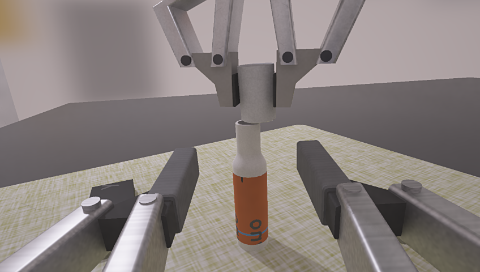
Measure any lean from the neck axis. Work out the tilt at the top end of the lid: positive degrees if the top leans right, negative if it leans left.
-2°
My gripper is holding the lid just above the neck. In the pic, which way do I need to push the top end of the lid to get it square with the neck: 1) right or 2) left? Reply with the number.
1
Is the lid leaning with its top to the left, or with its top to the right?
Top to the left
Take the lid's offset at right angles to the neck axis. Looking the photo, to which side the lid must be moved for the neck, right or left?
Left
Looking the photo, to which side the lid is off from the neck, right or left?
Right
